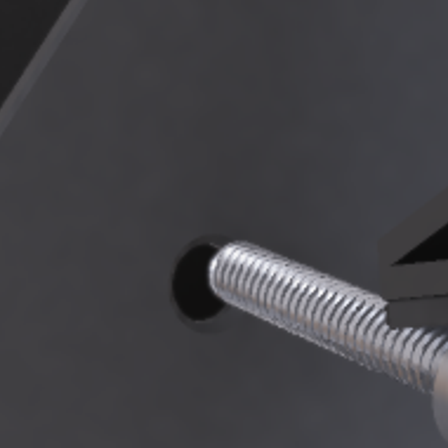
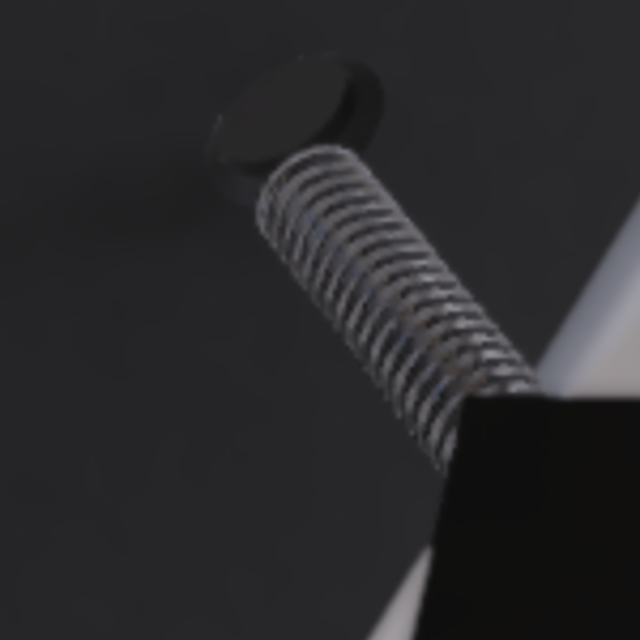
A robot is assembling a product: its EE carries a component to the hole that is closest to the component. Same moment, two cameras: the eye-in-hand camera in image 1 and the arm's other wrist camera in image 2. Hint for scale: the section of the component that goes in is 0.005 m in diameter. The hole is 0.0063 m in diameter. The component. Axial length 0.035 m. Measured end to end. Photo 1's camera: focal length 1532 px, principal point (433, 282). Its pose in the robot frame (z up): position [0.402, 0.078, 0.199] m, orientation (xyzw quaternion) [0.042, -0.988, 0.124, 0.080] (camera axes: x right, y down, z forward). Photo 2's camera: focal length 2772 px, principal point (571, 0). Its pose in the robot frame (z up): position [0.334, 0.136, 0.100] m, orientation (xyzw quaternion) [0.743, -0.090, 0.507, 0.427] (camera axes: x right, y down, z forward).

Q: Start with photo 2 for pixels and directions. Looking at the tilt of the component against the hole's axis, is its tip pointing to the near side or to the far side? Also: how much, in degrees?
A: Far side, 9°

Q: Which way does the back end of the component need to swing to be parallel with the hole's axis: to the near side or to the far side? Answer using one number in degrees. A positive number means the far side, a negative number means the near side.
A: 9

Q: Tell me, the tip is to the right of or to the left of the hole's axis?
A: Left

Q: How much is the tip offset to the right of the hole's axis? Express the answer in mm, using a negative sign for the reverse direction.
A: -0.9

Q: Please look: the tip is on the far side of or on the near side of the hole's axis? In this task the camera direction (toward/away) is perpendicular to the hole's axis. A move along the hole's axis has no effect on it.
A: Far side
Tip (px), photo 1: (234, 270)
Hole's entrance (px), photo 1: (212, 284)
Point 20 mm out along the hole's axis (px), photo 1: (367, 307)
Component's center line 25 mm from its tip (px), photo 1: (438, 359)
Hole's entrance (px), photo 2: (296, 131)
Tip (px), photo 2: (309, 192)
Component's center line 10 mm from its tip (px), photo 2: (419, 334)
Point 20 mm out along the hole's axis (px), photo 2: (536, 484)
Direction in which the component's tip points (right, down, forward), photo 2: [-0.48, -0.48, 0.73]
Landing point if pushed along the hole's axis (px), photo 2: (285, 157)
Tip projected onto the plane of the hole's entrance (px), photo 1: (218, 268)

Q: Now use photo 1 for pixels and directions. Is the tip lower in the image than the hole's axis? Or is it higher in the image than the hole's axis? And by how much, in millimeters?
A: Higher, 1.3 mm

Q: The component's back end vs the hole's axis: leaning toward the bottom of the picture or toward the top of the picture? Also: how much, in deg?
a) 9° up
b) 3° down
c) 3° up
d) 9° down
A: d

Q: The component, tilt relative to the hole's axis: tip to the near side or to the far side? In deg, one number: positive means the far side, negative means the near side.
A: -2

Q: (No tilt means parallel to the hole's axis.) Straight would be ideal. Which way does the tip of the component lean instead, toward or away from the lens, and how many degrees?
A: Toward the lens, 2°
